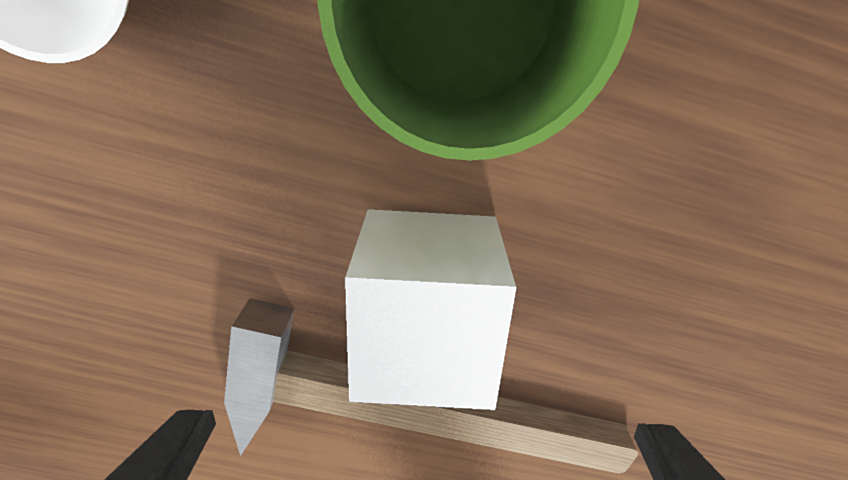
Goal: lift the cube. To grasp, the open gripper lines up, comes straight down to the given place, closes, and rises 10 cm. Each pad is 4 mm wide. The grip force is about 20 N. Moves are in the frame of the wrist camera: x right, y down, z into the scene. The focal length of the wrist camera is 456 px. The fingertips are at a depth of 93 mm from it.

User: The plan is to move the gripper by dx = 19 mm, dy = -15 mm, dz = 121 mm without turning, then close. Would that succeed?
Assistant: No
